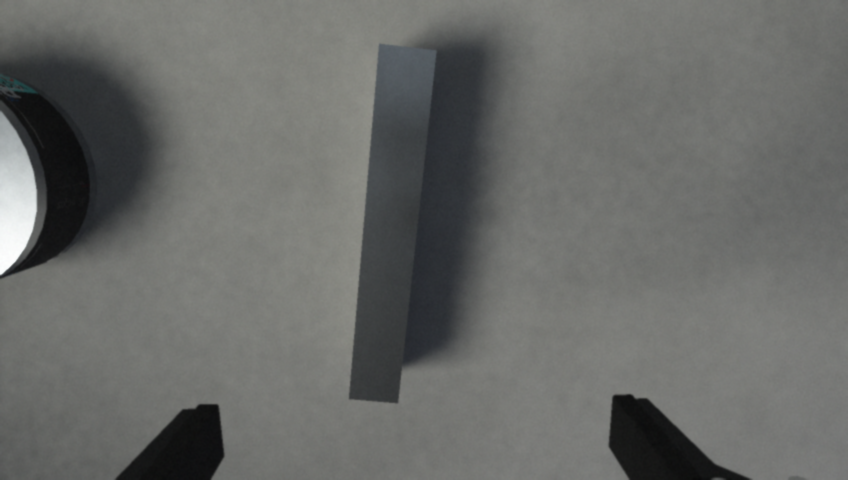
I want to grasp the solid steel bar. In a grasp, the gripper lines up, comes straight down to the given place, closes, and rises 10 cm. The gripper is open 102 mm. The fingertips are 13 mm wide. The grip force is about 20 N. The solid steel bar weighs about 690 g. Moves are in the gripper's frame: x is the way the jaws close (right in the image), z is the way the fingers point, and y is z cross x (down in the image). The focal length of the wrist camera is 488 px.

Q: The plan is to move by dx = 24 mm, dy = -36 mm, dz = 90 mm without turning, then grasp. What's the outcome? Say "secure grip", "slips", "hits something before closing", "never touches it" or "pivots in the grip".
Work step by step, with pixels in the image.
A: Open fingertips: (351, 228) and (589, 224)
Their height above the table: 11 mm
Way in: clear.
The fingers overlap it by 19 mm from their tips.
Width at the pads: 20 mm
Once gripped, the pads press on it head-on.
Weight: about 690 g
Center of mass: (391, 230), 1 mm horizontally from the middle of where it's gripped
The pads can hold that.
Answer: secure grip

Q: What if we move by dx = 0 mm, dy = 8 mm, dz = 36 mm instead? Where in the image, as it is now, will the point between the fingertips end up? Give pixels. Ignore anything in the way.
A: (416, 385)

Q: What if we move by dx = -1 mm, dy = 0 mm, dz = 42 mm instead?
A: (413, 355)

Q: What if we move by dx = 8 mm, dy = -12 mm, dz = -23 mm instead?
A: (456, 436)
